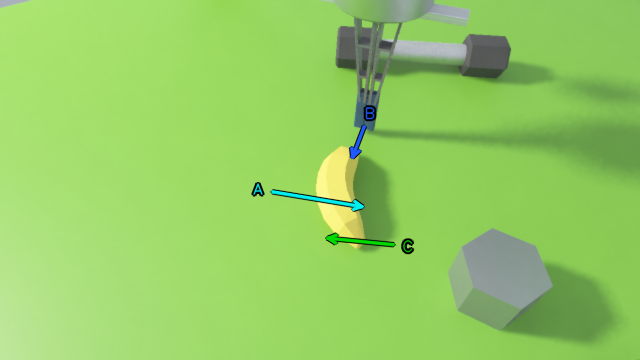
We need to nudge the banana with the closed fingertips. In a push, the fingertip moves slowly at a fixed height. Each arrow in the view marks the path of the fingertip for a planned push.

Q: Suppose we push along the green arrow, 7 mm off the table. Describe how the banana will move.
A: It slides, and turns clockwise by about 30° (seen from above).
